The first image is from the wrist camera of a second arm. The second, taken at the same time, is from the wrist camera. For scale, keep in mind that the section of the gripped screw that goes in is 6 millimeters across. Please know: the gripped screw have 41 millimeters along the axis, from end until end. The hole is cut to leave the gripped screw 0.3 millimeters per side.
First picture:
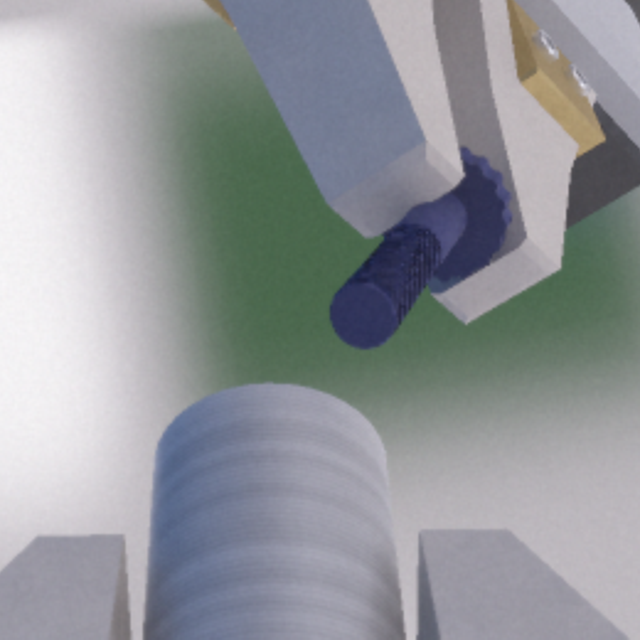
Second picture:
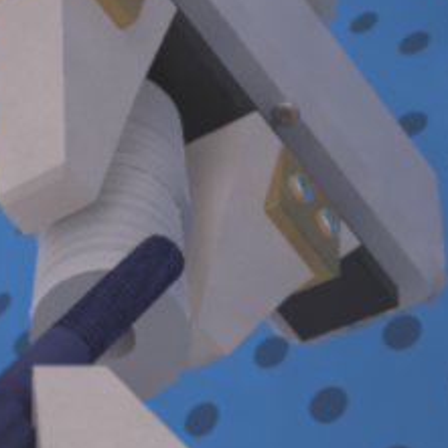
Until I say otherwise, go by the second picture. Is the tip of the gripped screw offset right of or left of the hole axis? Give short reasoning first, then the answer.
Tip at [163, 256], hole at [109, 338]
Gap along the axis ≈ 3.8 mm
Pushed straight in, it lands at [162, 238]
Its miss has a component of 54.9 px right
Scale that way ≈ 8.16 px/mm
Offset = 54.9 / 8.16 = 6.7 mm
Answer: right
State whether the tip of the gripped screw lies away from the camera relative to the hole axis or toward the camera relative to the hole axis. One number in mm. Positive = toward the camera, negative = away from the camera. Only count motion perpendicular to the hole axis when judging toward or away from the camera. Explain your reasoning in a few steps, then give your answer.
The second picture: tip at [163, 256], hole at [109, 338]
The first picture: tip at [362, 316], hole at [269, 467]
Let g be the gap along the axis, d the offset away from the second picture's camera, and s the offset to the right in the second picture
s ≈ 6.7 mm
In the second picture it looks -9.6 mm out along the axis: 0.6 g + 0.8 d - 0.03 s = -9.6
In the first picture it looks 12.1 mm out along the axis: 0.74 g - 0.38 d + 0.55 s = 12.1
Solving: g = 3.9 mm, d = -14.6 mm
Answer: 14.6
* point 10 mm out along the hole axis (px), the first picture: [267, 385]
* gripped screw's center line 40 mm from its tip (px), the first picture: [445, 209]
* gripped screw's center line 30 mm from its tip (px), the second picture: [19, 396]
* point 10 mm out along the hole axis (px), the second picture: [109, 390]
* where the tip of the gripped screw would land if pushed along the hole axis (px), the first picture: [365, 348]
